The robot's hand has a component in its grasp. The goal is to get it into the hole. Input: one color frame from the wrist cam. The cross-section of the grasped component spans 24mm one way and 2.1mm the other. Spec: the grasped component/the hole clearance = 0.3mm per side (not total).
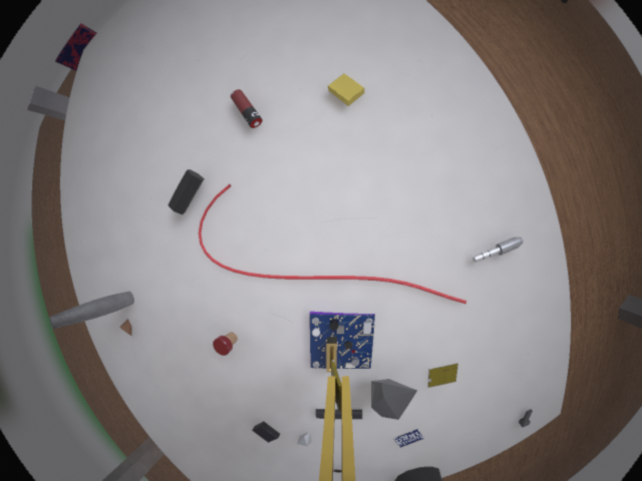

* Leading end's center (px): (332, 373)
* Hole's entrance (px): (331, 358)
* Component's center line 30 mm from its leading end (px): (339, 397)
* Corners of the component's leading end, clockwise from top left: (330, 360), (333, 360), (333, 385), (331, 385)
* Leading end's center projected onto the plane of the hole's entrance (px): (333, 353)
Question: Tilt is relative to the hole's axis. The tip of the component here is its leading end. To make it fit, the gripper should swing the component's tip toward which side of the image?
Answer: Right
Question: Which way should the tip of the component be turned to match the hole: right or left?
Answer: Right
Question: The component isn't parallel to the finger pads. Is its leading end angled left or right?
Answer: Left
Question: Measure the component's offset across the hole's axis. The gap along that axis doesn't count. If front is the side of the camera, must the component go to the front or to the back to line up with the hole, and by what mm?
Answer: To the back, 5.6 mm.
